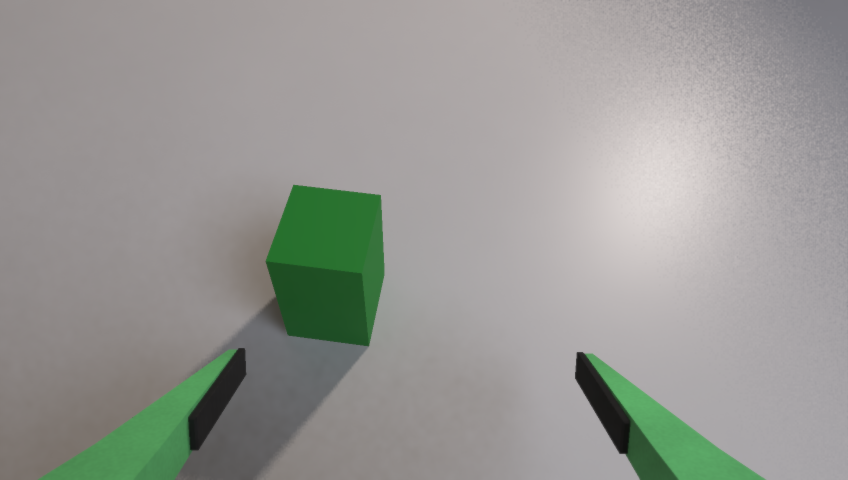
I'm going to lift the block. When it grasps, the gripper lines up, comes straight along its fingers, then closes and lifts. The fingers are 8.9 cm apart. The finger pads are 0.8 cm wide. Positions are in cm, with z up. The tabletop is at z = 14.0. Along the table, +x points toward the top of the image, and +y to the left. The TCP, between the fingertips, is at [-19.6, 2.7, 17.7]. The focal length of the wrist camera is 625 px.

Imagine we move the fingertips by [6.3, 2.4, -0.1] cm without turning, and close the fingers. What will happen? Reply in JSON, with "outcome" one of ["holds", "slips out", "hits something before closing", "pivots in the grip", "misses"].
{"outcome": "holds"}

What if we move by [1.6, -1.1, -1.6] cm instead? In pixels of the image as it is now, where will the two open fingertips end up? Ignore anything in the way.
[303, 337] and [593, 340]
